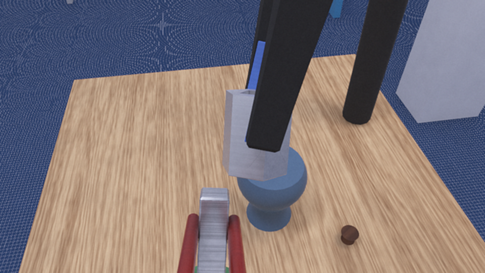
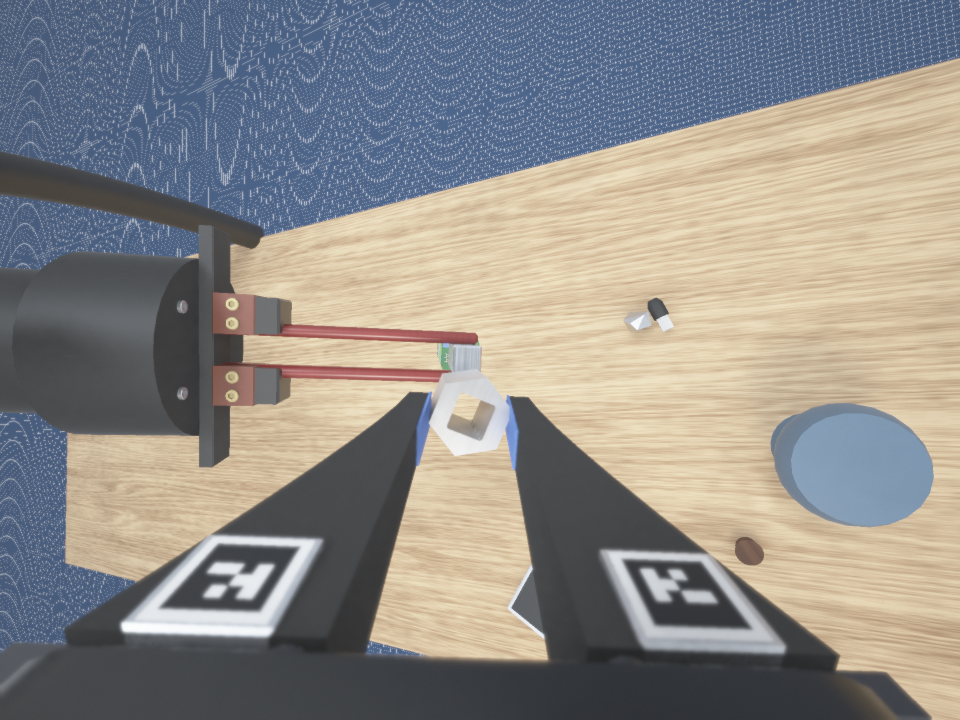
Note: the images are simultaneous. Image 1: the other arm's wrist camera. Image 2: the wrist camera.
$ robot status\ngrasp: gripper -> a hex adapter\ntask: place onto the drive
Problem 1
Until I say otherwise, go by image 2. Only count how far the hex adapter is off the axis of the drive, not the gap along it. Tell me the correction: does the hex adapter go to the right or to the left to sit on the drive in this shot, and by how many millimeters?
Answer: To the right, 3 millimeters
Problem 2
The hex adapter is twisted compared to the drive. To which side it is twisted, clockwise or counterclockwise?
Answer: Clockwise
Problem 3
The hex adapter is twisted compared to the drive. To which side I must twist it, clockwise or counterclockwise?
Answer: Counterclockwise
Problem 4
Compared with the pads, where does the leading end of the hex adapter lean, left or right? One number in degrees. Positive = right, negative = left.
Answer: -6
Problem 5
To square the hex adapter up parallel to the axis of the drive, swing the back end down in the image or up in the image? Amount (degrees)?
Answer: 0°
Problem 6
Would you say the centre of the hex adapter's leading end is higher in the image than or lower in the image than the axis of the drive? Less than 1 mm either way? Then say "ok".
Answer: lower
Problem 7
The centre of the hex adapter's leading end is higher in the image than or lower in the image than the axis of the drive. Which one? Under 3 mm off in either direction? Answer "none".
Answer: lower
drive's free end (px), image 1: (214, 192)
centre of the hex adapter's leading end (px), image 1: (253, 169)
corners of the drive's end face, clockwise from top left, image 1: (203, 187), (227, 188), (227, 197), (202, 196)
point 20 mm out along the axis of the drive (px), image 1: (217, 148)
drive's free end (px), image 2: (467, 360)
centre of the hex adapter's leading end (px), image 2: (463, 400)
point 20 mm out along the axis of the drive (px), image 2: (472, 363)
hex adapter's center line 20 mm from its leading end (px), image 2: (467, 409)
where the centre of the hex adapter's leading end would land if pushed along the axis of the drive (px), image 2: (461, 396)
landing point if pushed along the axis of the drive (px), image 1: (251, 195)
